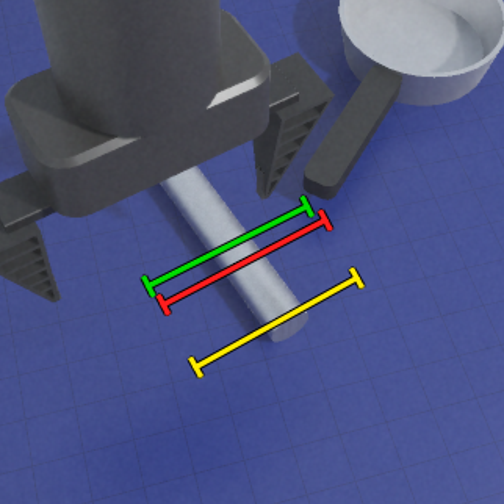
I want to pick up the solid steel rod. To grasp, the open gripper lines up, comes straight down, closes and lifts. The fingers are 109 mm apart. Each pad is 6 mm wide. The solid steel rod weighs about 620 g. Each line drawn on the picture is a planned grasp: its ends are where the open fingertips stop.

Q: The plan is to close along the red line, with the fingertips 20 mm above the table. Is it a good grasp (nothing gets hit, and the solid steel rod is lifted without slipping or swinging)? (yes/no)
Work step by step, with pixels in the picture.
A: Open fingertips: (163, 304) and (325, 220)
Way in: clear.
The fingers overlap it by 5 mm from their tips.
They meet a corner or a slope.
That's too steep for friction to hold.
Answer: no
